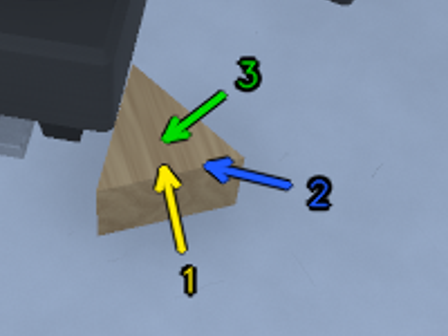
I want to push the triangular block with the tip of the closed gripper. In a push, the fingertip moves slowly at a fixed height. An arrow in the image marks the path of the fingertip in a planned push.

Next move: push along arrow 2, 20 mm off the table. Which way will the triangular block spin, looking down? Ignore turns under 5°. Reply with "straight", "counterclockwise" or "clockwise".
straight
